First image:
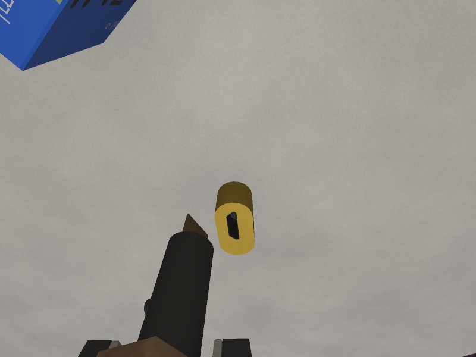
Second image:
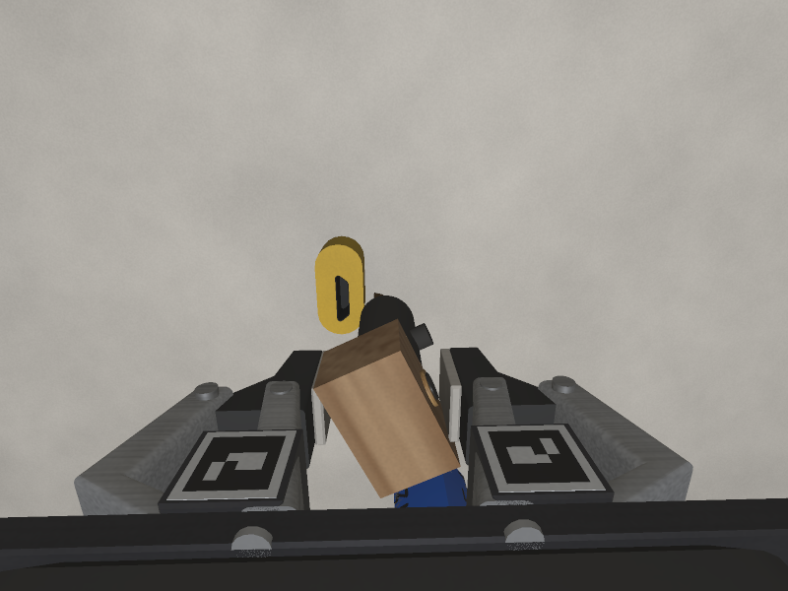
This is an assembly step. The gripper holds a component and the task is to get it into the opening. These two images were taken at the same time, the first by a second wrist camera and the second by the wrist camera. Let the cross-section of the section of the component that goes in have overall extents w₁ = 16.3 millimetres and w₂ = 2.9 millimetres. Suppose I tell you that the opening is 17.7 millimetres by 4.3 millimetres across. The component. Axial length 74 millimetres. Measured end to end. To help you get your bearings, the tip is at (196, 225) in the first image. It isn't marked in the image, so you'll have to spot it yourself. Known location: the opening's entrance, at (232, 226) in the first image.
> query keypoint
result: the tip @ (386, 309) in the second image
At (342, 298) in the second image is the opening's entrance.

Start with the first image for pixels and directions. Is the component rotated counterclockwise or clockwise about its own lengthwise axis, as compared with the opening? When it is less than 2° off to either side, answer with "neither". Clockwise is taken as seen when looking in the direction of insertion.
counterclockwise
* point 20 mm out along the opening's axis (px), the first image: (230, 261)
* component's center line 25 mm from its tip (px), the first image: (185, 272)
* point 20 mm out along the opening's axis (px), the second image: (337, 318)
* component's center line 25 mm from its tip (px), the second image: (387, 336)
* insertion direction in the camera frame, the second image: [-0.02, -0.32, 0.95]
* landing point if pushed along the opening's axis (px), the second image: (386, 307)
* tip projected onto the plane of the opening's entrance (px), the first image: (196, 222)
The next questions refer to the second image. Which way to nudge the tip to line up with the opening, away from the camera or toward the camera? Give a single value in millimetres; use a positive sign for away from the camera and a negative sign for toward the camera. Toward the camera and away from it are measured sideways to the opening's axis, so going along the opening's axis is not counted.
-1.3
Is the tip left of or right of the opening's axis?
right
